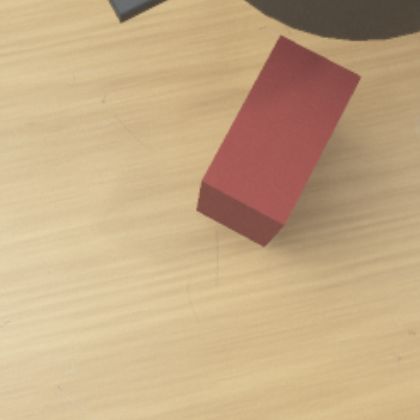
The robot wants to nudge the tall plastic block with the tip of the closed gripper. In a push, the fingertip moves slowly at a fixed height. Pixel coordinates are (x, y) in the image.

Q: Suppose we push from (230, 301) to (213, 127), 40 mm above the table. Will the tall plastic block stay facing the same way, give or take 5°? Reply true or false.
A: false
